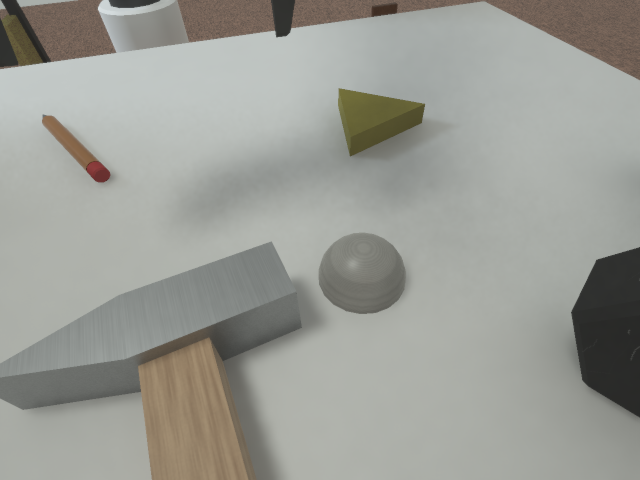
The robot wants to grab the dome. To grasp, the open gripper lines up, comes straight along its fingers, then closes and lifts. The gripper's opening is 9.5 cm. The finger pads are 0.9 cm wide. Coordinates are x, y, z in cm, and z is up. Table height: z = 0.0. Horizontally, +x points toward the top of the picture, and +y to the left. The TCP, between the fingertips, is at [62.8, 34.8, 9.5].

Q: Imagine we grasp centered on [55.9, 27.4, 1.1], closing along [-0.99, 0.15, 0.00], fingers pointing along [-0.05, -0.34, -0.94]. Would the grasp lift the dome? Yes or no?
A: No
